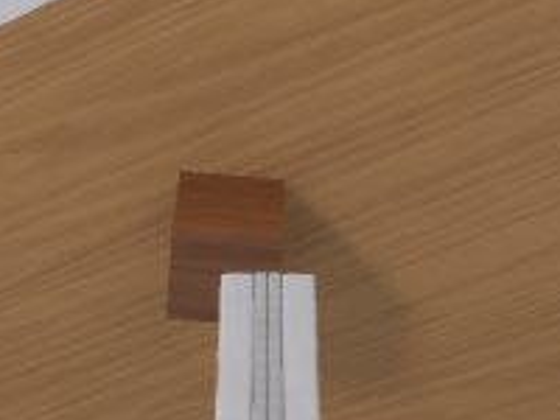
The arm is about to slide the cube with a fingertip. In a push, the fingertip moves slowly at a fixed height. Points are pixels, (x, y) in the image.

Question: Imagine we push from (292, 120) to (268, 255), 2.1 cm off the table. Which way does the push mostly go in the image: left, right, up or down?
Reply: down

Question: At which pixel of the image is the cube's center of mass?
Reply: (226, 247)

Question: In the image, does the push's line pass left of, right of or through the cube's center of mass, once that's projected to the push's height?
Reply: Right of it

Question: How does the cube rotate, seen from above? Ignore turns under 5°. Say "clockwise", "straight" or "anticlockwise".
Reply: clockwise
